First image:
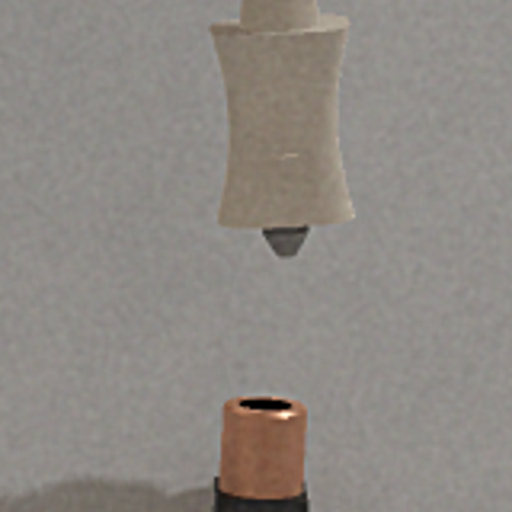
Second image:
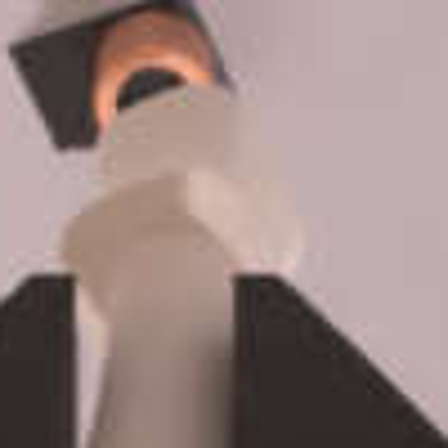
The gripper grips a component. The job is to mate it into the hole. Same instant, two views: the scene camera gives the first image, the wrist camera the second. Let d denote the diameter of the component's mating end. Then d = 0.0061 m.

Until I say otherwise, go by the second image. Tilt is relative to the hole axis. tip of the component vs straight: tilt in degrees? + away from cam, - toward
+4°

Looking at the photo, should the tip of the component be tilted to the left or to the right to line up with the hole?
To the left.

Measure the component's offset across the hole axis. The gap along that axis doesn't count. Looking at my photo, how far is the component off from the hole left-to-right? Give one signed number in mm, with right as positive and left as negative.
+3.8 mm
